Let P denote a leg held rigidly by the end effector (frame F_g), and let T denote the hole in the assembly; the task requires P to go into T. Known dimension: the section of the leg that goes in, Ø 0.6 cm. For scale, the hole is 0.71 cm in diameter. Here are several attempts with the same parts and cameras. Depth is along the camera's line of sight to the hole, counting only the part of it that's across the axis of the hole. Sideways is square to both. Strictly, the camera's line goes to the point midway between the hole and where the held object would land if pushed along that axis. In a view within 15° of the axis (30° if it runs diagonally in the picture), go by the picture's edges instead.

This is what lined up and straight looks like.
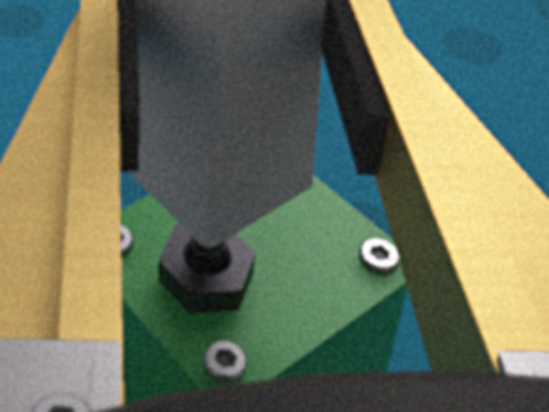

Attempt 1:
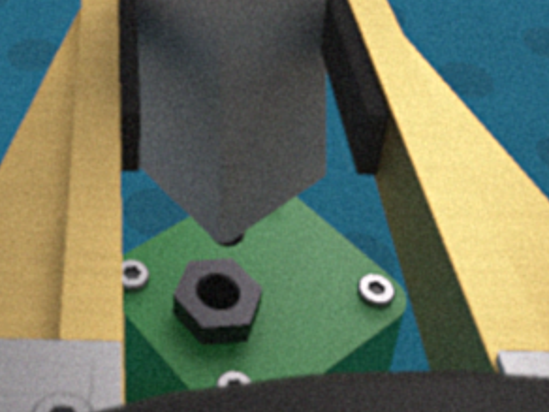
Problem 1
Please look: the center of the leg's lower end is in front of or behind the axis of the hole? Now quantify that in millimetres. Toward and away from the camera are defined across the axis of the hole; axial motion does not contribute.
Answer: in front, 4 mm
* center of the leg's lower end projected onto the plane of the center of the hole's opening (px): (219, 310)

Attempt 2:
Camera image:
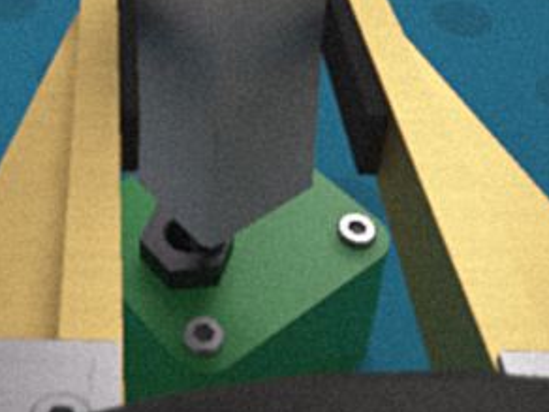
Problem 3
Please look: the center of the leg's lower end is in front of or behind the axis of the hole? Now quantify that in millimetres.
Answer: in front, 4 mm
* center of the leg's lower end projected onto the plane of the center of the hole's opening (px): (207, 254)

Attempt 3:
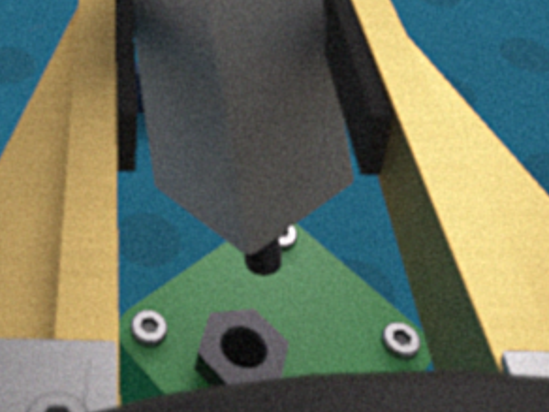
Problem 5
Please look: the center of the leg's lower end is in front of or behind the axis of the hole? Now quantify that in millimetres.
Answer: 0 mm
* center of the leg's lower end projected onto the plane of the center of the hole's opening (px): (243, 347)

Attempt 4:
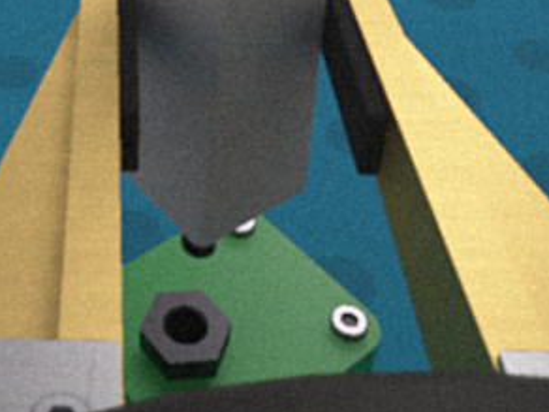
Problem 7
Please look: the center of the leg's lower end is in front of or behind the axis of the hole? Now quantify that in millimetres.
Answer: 0 mm
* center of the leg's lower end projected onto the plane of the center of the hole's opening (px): (193, 326)

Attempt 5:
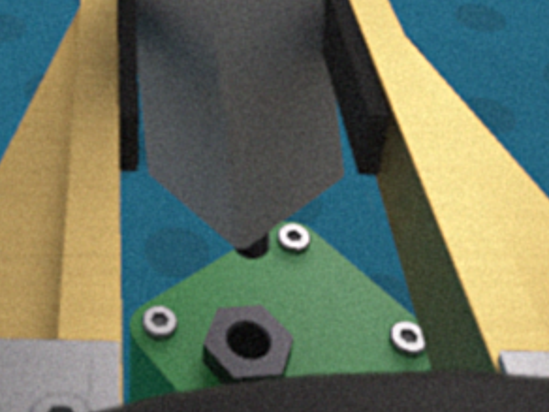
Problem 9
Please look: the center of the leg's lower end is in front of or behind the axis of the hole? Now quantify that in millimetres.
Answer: in front, 2 mm
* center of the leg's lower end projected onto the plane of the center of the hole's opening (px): (241, 348)

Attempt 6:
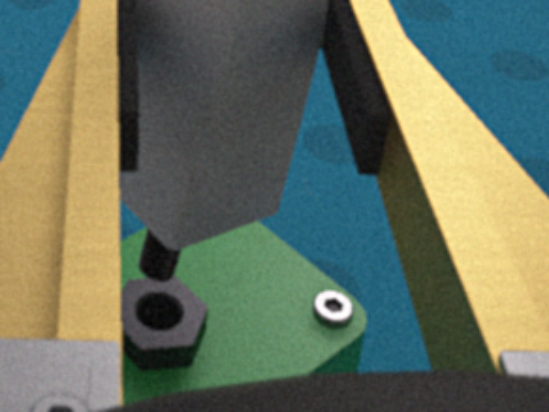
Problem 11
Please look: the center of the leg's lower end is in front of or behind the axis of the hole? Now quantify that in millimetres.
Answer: in front, 1 mm
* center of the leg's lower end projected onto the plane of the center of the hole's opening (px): (154, 317)

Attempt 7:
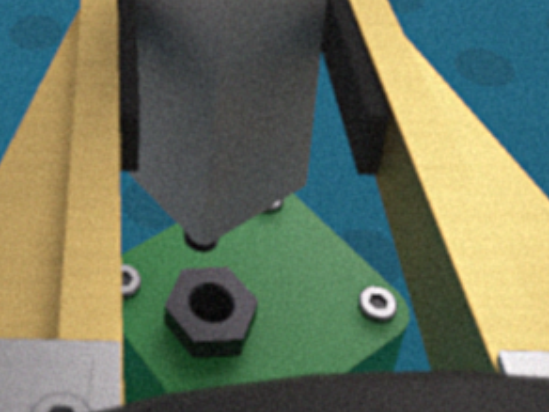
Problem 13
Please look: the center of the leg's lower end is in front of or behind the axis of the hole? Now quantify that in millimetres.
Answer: behind, 1 mm
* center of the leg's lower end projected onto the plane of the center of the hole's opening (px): (196, 296)
